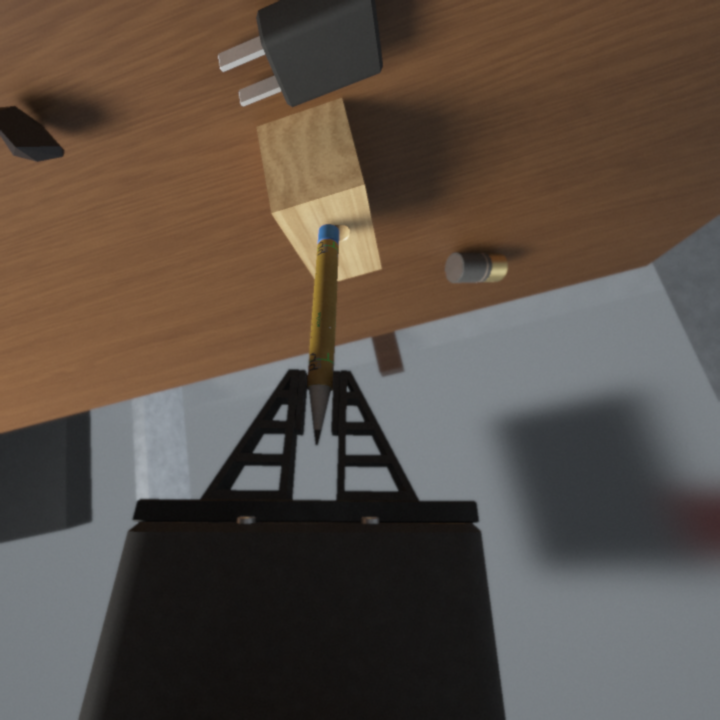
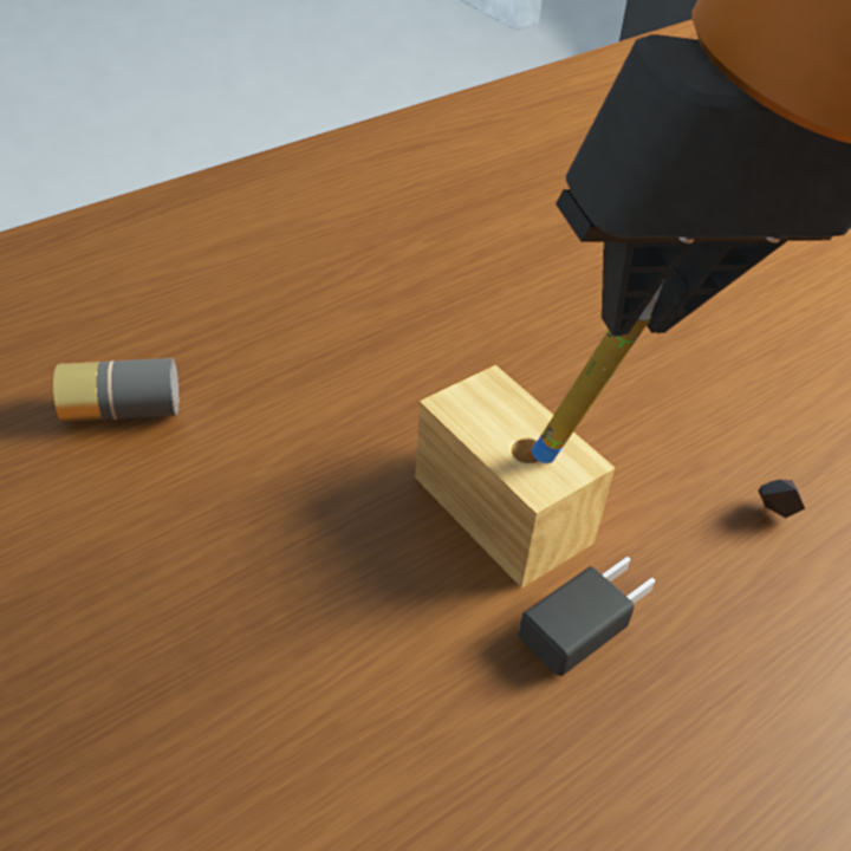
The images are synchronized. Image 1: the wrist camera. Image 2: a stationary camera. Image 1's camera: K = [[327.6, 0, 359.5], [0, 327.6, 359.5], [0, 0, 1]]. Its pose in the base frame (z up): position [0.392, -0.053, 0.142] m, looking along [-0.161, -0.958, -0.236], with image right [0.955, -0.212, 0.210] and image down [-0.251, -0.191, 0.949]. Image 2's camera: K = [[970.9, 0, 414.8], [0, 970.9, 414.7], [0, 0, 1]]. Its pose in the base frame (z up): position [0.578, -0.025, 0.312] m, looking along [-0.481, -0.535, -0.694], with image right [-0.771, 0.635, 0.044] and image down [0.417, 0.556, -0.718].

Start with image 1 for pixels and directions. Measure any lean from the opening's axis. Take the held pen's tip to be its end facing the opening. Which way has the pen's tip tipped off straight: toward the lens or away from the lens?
Away from the lens, by 11°.
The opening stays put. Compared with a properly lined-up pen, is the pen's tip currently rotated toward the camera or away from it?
The tip is rotated 11° away from the camera.
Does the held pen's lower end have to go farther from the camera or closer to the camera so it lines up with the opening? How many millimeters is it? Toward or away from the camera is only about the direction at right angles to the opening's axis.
farther, 6 mm
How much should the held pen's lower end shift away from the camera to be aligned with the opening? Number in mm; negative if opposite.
6
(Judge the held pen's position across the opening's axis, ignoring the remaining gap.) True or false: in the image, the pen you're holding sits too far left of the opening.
True
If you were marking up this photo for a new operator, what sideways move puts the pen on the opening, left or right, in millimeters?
Right, 3 mm
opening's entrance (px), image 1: (336, 234)
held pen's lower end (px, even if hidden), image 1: (329, 230)
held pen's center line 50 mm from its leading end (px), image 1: (323, 324)
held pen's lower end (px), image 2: (542, 455)
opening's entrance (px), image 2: (527, 450)
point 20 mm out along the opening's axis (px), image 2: (534, 412)
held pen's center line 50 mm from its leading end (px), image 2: (601, 366)
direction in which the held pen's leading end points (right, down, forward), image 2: [-0.31, 0.64, 0.70]
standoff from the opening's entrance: 1 mm
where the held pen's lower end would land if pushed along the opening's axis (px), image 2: (542, 457)
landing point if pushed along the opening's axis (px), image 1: (328, 228)
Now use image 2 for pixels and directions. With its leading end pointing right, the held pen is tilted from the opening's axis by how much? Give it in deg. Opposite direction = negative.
-16
